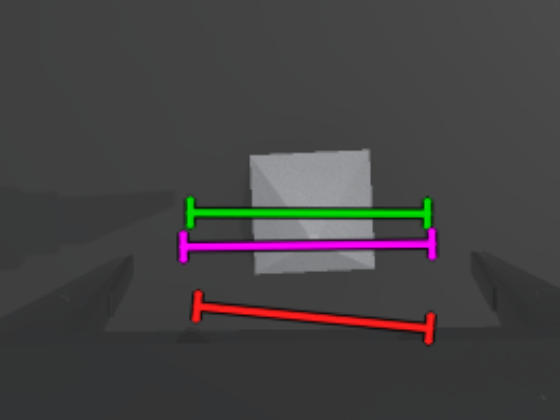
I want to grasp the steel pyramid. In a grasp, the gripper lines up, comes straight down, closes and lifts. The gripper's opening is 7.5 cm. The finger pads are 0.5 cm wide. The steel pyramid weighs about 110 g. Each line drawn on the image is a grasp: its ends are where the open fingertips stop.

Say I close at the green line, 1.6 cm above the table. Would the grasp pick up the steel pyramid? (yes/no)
no
